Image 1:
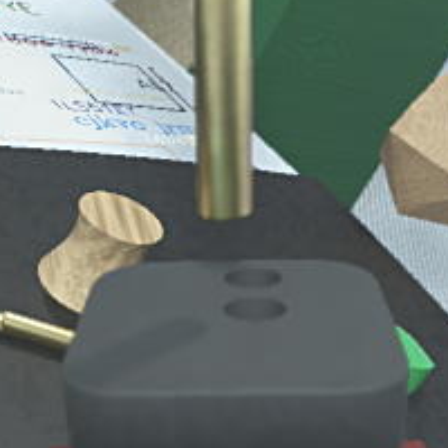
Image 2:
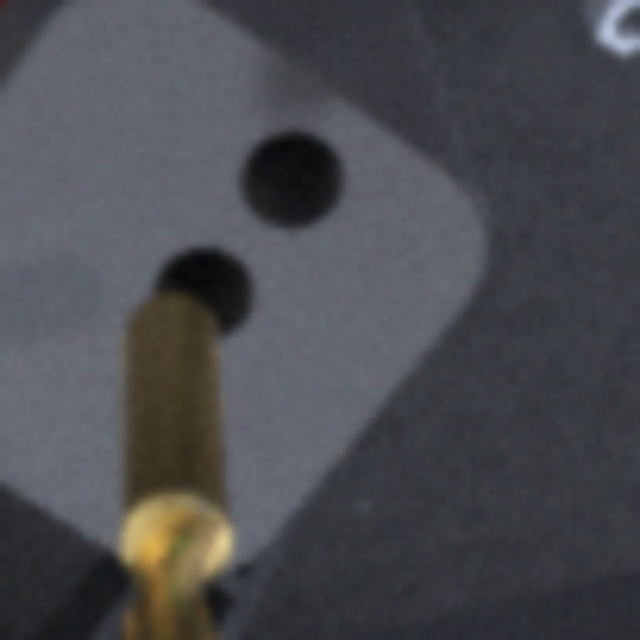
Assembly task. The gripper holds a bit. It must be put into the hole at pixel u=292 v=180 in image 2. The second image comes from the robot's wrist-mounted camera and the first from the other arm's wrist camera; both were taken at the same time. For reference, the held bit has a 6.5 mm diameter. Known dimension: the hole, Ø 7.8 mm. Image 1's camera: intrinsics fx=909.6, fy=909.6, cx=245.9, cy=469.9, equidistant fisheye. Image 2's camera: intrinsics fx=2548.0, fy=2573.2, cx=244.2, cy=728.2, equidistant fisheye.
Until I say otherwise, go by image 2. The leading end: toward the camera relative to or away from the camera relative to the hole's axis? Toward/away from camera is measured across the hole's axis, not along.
Away
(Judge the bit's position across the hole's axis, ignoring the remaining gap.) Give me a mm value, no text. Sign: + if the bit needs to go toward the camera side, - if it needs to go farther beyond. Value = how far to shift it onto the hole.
5.9
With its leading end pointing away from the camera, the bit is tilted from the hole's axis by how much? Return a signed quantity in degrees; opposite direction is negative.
0
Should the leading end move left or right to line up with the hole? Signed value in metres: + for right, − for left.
0.0096
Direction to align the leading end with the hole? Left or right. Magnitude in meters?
Right, 0.0096 m
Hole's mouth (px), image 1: (252,277)
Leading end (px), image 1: (224,215)
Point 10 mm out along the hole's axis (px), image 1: (252,206)
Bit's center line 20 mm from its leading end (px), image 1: (222,48)
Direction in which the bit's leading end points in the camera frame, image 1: [0.01, 0.84, 0.54]
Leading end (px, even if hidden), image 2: (170,332)
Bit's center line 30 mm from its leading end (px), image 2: (176,542)
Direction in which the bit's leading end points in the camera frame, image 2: [-0.04, -0.55, 0.83]
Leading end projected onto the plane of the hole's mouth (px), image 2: (168,265)
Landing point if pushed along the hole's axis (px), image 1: (226,308)
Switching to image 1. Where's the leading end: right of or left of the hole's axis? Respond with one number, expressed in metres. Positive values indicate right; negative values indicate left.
-0.0034
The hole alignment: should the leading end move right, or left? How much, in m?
Right, 0.0034 m
